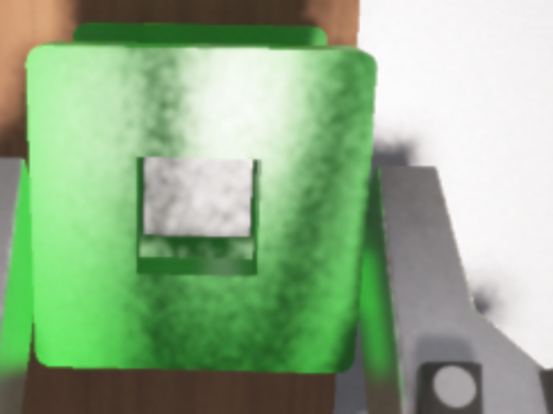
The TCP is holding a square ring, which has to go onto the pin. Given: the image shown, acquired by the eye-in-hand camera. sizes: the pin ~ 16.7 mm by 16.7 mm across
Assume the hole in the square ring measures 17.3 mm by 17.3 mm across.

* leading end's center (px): (197, 203)
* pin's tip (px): (197, 184)
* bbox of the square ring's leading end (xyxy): [35, 40, 368, 351]
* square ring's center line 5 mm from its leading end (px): (197, 212)
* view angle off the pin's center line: 12 degrees
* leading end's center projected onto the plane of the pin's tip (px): (197, 194)
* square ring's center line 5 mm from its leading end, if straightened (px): (197, 211)

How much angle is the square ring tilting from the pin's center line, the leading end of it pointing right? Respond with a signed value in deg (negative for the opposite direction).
0

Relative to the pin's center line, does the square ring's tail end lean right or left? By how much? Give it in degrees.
0 degrees

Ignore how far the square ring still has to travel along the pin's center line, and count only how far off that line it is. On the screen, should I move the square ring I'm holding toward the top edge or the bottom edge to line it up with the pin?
top

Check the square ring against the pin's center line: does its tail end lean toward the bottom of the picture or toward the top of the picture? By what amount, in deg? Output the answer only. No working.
down, 2 degrees

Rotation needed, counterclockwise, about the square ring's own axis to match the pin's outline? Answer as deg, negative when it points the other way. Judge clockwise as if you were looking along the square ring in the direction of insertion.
0
